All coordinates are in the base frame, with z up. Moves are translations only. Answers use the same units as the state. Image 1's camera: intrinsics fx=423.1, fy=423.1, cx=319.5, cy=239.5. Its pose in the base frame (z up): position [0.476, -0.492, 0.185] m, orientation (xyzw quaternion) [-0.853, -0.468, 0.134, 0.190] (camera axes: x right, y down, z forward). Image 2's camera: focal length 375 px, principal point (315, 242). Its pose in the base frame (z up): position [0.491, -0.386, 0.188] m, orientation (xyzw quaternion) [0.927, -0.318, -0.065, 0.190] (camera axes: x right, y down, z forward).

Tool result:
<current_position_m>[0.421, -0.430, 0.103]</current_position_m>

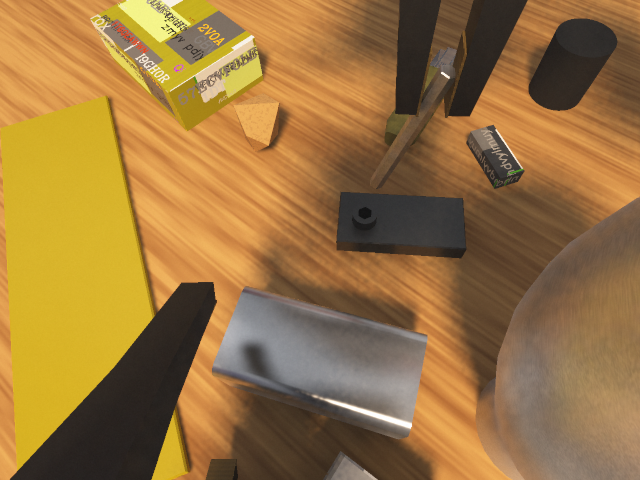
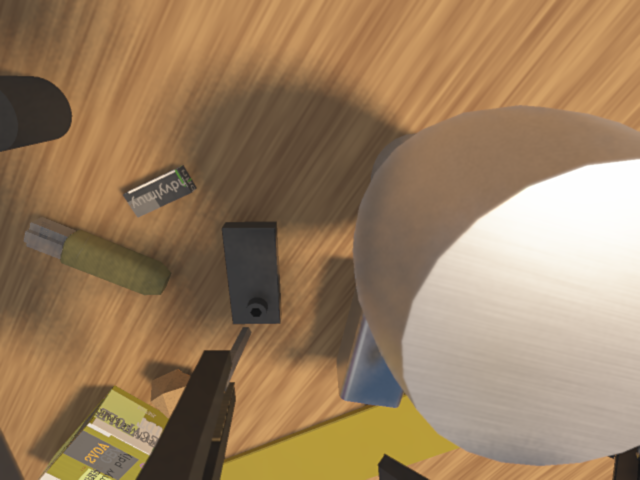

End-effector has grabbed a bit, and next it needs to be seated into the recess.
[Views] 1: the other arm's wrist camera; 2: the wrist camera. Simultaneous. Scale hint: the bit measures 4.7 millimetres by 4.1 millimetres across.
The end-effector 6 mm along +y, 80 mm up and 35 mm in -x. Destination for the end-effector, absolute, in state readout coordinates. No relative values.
[0.386, -0.424, 0.183]
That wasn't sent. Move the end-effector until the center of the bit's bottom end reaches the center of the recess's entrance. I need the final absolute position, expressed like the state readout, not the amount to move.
[0.420, -0.433, 0.086]
